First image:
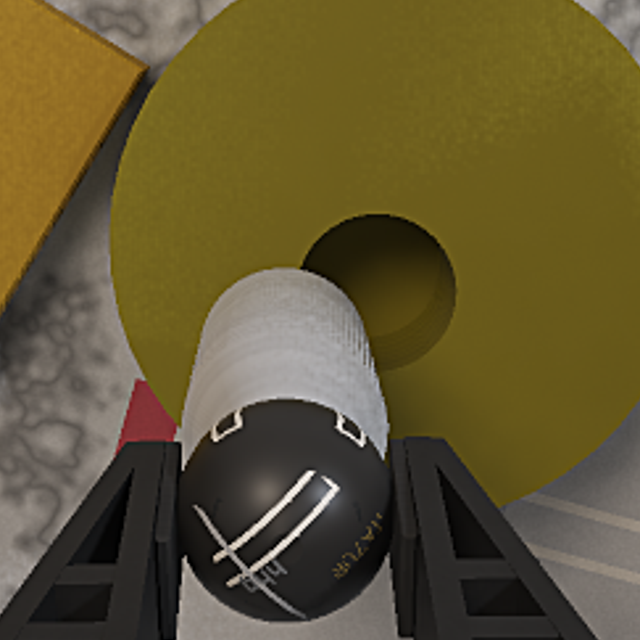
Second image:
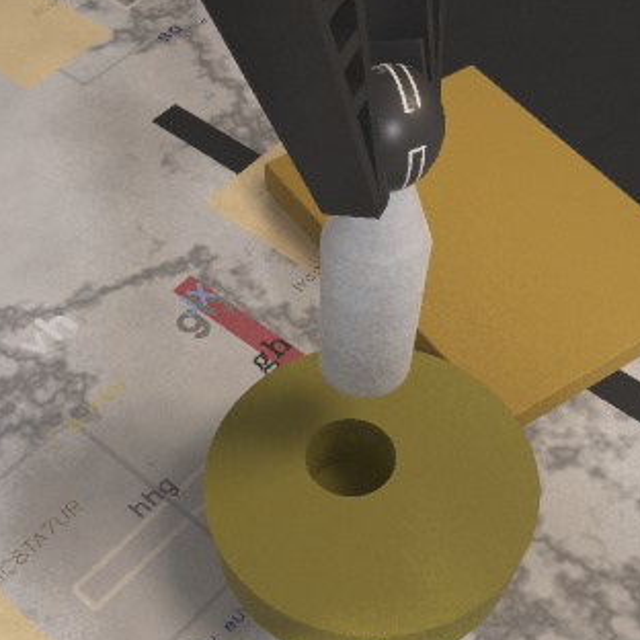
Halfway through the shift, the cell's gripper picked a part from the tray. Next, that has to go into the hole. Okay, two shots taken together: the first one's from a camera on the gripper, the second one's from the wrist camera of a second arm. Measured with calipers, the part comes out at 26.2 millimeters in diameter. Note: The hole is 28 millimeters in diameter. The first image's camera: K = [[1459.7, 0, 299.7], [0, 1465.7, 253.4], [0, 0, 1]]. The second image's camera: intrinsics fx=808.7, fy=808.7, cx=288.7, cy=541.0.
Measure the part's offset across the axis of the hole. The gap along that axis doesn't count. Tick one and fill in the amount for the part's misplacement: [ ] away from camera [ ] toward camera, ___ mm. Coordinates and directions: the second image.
Away from camera, 16 mm
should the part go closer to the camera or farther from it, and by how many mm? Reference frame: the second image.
closer to the camera, 16 mm
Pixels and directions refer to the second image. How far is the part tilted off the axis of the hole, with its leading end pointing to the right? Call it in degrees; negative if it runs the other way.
-1
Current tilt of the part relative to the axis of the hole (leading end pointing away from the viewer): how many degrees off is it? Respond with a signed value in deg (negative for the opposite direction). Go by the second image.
0
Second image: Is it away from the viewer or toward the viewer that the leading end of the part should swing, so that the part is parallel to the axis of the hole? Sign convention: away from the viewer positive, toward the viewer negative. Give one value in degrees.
0
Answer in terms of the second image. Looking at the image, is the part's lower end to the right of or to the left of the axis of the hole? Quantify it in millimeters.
right, 2 mm
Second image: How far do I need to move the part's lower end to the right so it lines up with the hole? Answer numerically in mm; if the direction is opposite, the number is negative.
-2
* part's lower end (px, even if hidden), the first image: (283, 349)
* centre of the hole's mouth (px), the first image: (376, 293)
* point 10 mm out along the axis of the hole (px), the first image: (380, 305)
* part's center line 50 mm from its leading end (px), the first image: (284, 442)
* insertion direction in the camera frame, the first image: [-0.01, -0.18, 0.98]
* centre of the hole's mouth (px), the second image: (350, 456)
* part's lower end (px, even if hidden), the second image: (364, 361)
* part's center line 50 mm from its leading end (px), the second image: (377, 225)
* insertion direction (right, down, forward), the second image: [0.04, 0.43, 0.90]
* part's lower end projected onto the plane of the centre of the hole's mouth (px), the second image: (360, 412)
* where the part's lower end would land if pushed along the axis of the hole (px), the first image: (283, 314)
